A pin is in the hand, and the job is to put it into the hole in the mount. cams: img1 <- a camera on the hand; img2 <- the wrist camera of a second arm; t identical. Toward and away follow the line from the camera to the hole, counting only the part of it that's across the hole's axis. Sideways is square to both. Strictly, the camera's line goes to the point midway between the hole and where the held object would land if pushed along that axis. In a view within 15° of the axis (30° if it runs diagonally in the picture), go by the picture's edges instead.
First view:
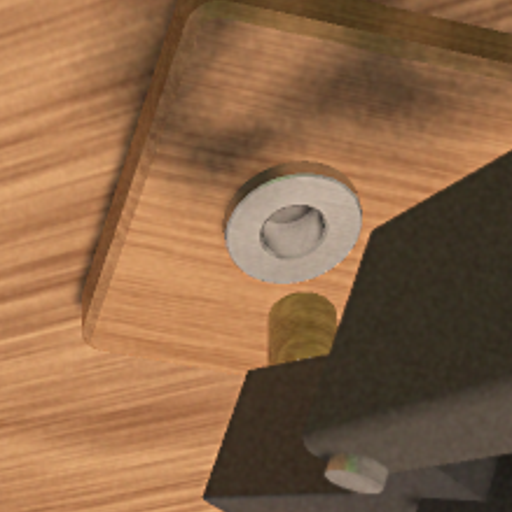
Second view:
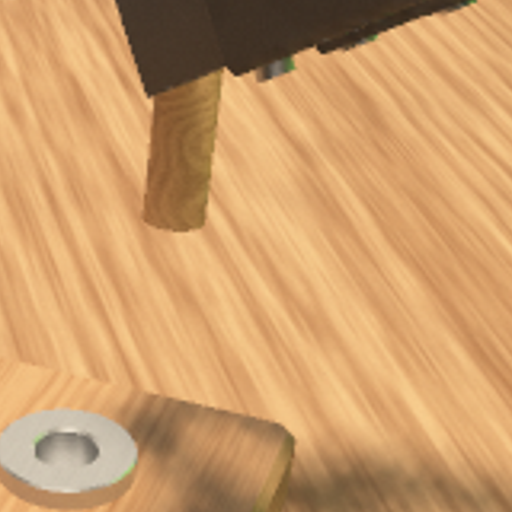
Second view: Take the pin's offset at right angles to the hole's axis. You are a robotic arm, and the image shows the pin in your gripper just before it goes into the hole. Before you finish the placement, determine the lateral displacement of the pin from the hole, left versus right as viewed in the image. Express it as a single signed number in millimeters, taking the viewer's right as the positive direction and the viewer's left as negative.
+14 mm
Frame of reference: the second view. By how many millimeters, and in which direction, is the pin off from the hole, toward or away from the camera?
5 mm away from the camera
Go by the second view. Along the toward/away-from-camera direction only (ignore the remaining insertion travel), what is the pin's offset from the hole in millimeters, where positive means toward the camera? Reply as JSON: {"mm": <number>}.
{"mm": -5}
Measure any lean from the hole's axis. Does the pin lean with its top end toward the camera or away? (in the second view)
away
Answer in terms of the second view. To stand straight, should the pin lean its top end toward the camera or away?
toward
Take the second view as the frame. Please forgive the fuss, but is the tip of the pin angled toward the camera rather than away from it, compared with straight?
Yes
